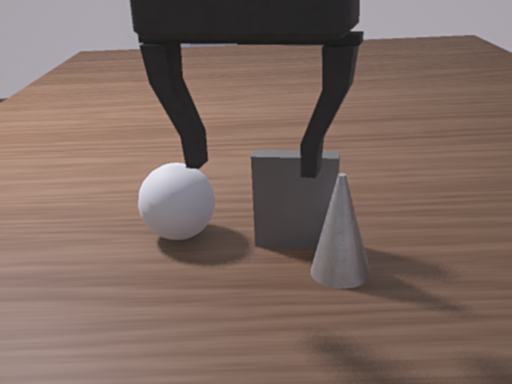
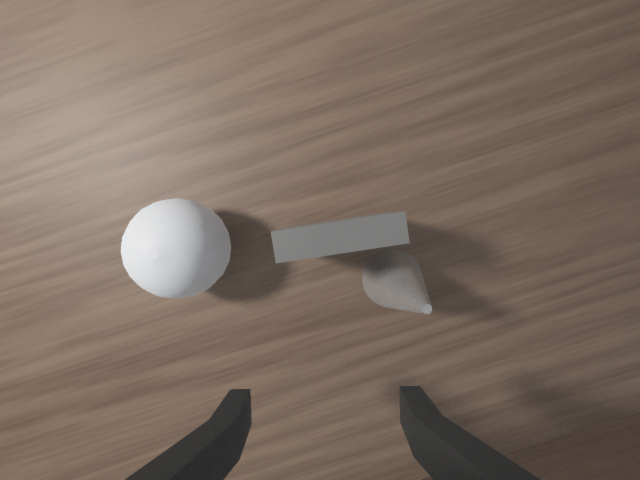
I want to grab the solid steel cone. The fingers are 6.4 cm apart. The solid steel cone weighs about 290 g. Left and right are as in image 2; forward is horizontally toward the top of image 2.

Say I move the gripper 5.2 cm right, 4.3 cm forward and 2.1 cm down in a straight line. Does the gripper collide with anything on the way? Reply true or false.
false
